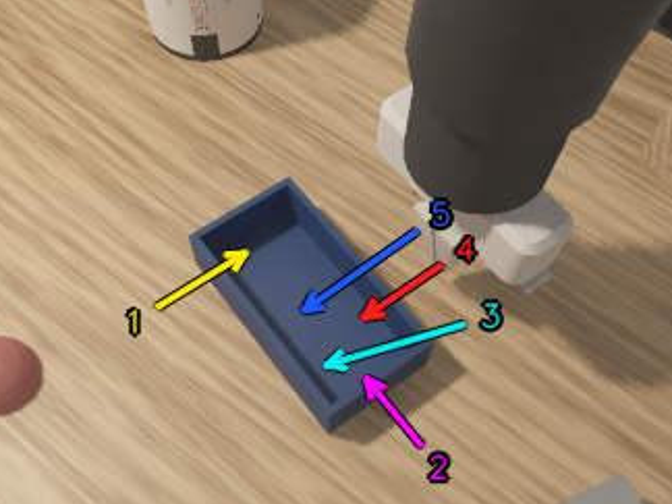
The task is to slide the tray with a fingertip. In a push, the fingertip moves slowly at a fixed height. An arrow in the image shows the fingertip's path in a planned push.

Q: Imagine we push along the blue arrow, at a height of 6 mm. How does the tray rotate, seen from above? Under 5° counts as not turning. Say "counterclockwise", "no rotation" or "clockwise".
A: no rotation

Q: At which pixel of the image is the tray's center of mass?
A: (307, 303)

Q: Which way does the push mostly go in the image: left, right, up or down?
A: left

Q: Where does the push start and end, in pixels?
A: From (416, 231) to (304, 310)
